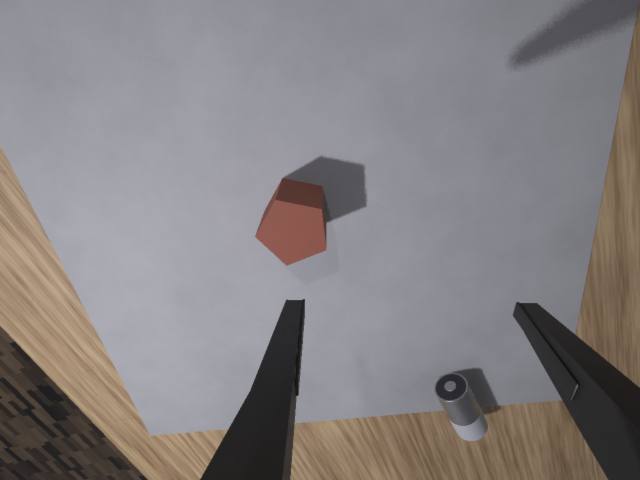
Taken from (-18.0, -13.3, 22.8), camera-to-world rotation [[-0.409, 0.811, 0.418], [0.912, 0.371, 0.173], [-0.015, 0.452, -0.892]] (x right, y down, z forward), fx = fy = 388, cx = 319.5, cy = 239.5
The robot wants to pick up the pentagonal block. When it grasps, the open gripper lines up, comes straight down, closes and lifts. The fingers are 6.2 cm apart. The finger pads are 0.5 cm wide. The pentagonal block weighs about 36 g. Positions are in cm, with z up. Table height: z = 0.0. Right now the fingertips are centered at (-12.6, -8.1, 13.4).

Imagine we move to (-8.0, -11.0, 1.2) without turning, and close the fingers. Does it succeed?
Yes.

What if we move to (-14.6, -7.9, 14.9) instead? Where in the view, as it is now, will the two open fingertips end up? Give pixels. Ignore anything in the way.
(344, 283) and (600, 286)

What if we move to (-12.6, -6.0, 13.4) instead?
(369, 329) and (572, 332)

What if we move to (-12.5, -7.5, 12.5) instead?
(322, 297) and (515, 299)

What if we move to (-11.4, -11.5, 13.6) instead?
(182, 302) and (395, 305)

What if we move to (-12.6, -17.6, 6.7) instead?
(100, 127) and (251, 129)

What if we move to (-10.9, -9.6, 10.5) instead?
(255, 279) and (420, 281)

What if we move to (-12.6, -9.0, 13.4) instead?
(279, 296) and (491, 299)

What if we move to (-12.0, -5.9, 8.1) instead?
(353, 261) and (496, 262)
